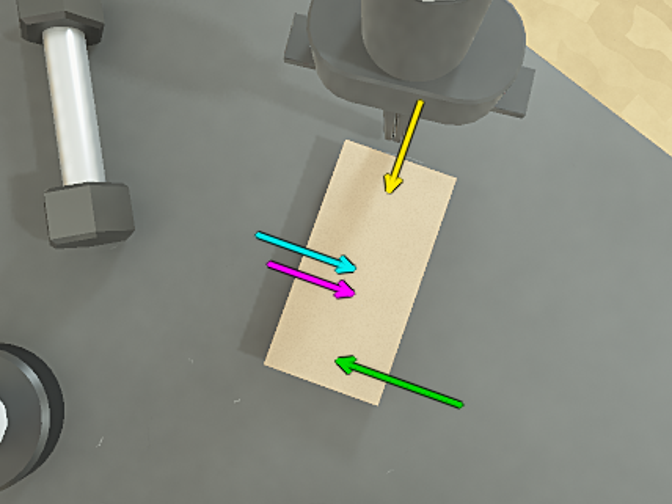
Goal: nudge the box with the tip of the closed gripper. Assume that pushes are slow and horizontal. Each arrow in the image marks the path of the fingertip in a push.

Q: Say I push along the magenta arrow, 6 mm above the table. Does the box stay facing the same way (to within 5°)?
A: No.
